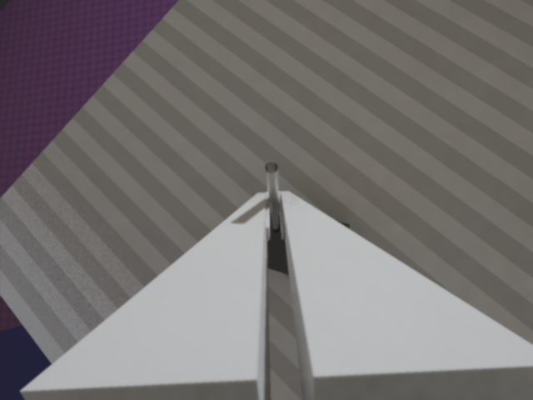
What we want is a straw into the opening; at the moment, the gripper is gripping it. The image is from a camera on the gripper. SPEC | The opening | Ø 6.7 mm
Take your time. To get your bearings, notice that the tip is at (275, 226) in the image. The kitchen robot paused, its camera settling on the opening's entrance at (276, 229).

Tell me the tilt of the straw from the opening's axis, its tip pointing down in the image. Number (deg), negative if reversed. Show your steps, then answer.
Tip at (275, 226)
50 mm back along its center line: (274, 217)
If it were straight, that would be at (266, 222)
The difference has a component of 4.2 px up in the image
At about 1.51 px/mm, that's 4.2 / 1.51 = 2.8 mm
Its tail end leans asin(2.8 / 50) = 3° that way, so its tip points down in the image
Answer: +3

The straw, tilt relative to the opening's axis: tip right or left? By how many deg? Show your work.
Tip at (275, 226)
50 mm back along its center line: (274, 217)
If it were straight, that would be at (266, 222)
The difference has a component of 8.3 px right
At about 1.5 px/mm, that's 8.3 / 1.5 = 5.5 mm
Its tail end leans asin(5.5 / 50) = 6° that way, so its tip points left
Answer: left, 6°

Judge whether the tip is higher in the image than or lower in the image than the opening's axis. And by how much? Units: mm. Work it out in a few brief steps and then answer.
Tip at (275, 226), opening at (276, 229)
Gap along the axis ≈ 5.9 mm
Pushed straight in, it lands at (276, 227)
Its miss has a component of 2.0 px up in the image
Scale that way ≈ 1.17 px/mm
Offset = 2.0 / 1.17 = 1.7 mm
Answer: higher, 1.7 mm

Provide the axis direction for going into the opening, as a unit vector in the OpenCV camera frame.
[0.15, 0.15, 0.98]

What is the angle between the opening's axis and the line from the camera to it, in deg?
7°

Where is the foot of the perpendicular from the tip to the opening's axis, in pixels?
(276, 228)
